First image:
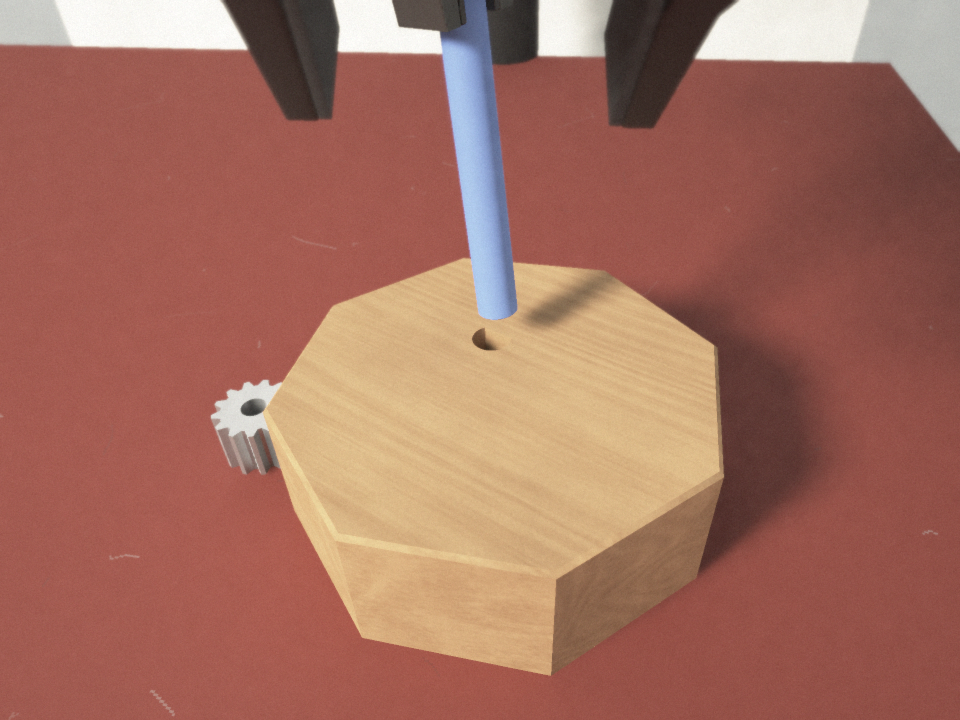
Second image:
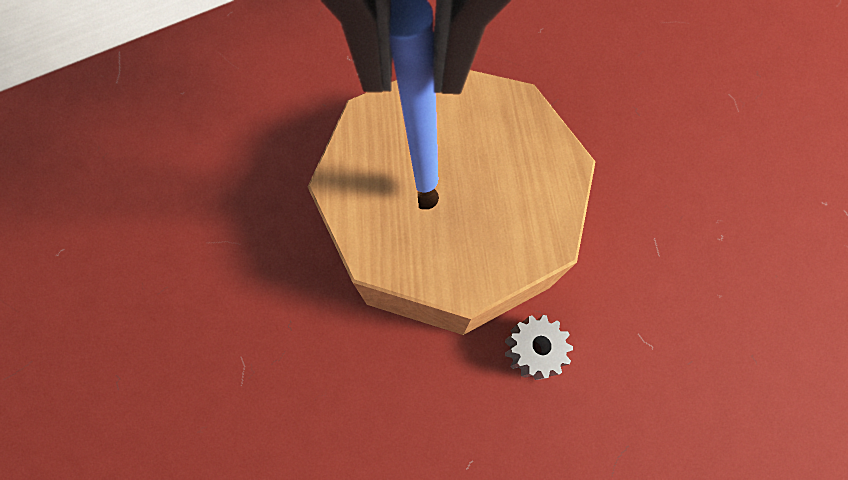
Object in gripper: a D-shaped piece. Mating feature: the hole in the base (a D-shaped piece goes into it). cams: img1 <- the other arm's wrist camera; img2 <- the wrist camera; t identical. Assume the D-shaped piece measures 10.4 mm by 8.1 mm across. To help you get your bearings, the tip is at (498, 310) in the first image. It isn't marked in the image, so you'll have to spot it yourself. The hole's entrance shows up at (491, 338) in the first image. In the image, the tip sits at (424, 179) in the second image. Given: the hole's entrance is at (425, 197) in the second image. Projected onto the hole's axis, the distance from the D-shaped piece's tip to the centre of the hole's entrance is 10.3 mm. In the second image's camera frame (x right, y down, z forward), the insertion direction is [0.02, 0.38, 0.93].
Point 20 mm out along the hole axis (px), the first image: (489, 276)
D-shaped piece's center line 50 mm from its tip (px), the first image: (474, 115)
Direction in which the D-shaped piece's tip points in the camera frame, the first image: [0.12, 0.83, 0.54]
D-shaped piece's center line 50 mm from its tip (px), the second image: (416, 110)
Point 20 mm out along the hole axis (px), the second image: (425, 172)
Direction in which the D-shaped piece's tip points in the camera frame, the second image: [0.06, 0.25, 0.97]
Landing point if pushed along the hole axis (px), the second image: (424, 192)
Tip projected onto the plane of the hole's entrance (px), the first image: (498, 341)

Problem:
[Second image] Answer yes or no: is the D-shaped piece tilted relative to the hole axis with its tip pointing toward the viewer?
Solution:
No

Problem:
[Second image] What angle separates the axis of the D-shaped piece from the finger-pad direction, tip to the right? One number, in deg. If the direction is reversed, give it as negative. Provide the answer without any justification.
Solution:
5

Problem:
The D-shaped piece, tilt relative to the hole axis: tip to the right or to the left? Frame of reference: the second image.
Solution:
Right

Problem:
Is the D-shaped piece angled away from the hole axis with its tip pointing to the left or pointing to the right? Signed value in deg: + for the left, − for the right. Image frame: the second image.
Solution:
-2

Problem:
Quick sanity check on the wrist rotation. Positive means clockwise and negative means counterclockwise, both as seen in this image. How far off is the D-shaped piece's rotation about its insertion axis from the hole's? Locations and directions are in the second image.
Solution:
5°

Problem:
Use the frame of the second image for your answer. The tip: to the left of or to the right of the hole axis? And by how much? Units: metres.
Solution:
0.000 m

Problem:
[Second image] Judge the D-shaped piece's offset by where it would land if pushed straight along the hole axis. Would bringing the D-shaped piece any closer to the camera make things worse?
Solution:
No

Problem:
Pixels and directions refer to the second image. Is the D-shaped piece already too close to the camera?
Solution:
No
